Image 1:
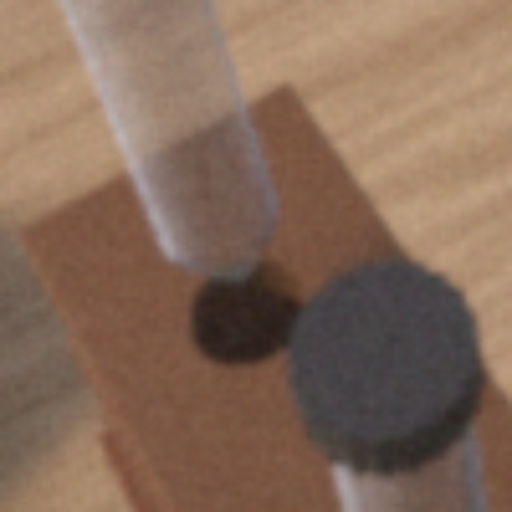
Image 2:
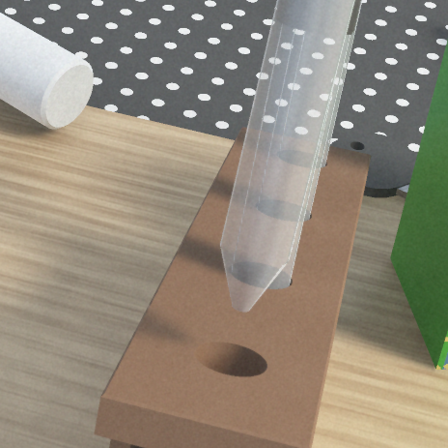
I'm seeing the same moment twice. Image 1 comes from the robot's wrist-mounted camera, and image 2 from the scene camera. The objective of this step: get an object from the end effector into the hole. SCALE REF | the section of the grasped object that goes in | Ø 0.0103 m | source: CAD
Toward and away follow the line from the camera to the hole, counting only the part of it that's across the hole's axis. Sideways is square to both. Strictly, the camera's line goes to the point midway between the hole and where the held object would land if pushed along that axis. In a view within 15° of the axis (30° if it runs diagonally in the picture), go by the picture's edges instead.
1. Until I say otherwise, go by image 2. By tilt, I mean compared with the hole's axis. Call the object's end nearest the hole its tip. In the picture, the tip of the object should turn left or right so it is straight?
right
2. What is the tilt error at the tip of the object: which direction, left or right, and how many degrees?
Left, 2°
